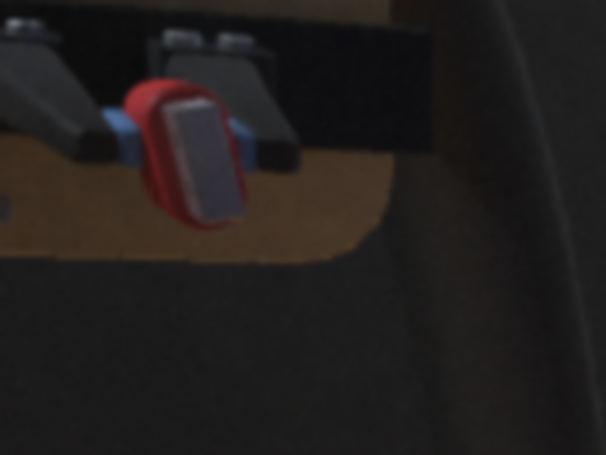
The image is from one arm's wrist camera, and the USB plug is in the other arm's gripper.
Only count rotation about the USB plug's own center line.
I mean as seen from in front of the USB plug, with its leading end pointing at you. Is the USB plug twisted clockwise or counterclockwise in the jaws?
Counterclockwise

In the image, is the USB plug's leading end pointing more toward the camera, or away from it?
Toward

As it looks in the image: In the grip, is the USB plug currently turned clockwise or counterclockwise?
Counterclockwise
